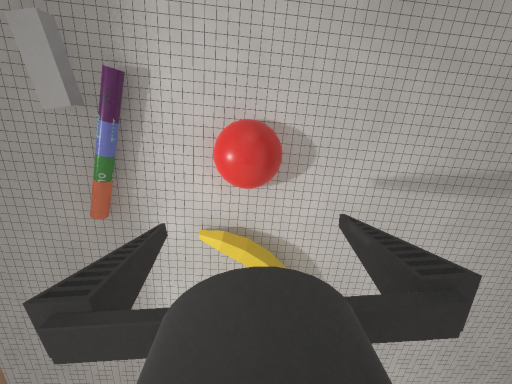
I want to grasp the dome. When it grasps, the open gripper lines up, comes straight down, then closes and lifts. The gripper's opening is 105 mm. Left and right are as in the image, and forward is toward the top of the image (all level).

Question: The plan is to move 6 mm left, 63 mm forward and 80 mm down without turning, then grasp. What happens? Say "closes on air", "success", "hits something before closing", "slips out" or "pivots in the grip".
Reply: closes on air
